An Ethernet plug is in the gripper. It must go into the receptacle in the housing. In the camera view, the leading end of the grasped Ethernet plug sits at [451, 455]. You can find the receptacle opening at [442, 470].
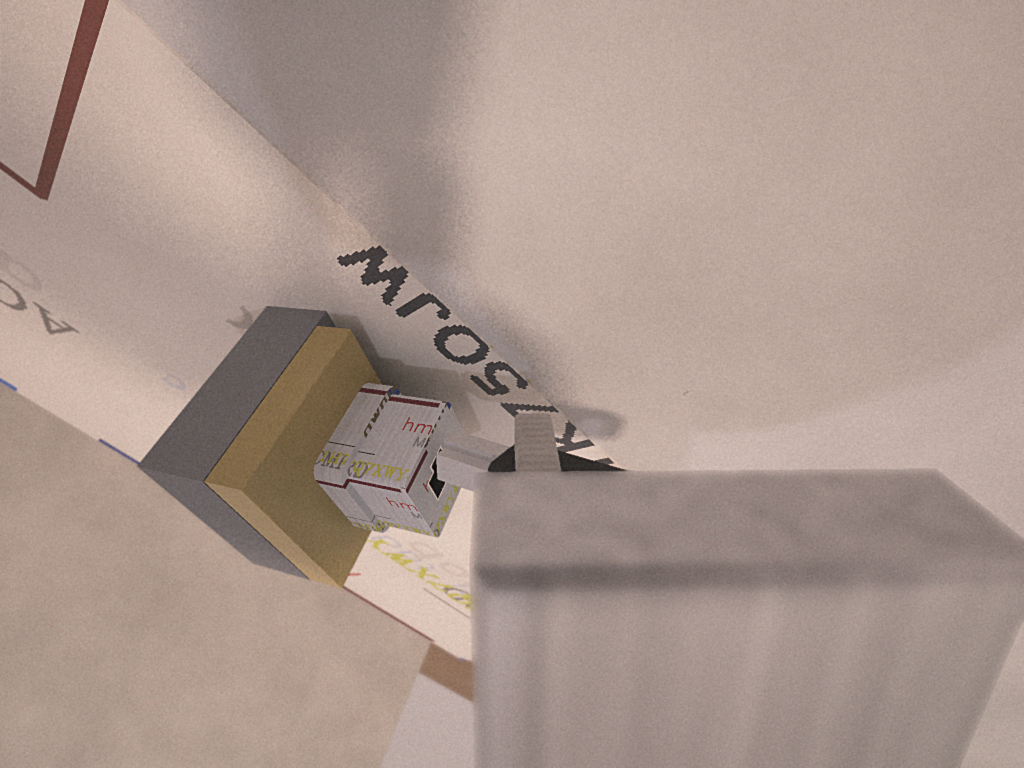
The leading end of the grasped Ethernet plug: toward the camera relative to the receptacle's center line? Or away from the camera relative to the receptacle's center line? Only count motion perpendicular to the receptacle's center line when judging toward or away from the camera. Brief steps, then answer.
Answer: Tip at [451, 455], receptacle at [442, 470]
Gap along the axis ≈ 5.4 mm
Pushed straight in, it lands at [431, 452]
Its miss has a component of 14.7 px toward the camera
Scale that way ≈ 1.93 px/mm
Offset = 14.7 / 1.93 = 7.6 mm
Answer: Toward

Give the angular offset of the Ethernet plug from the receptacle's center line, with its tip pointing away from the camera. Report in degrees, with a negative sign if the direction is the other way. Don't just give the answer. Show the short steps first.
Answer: If it were straight, the Ethernet plug would be seen about 63° from end-on
It's seen about 57° from end-on
Its tail end leans 63 - 57 = 6° toward the camera, so its tip points away from the camera
Answer: 6

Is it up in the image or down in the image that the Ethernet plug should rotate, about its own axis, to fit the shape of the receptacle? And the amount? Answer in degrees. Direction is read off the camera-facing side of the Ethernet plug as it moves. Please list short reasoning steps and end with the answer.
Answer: Across its tip, its midline runs from [450, 439] to [452, 471]
Matched to the receptacle, that would run from [445, 444] to [457, 466]
So it's rolled about 28° up in the image
Answer: Down, 28°
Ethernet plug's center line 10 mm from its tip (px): [486, 467]
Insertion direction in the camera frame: [-0.92, -0.11, 0.38]
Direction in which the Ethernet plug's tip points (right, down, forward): [-0.85, -0.21, 0.49]
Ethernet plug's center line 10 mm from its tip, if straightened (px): [489, 462]
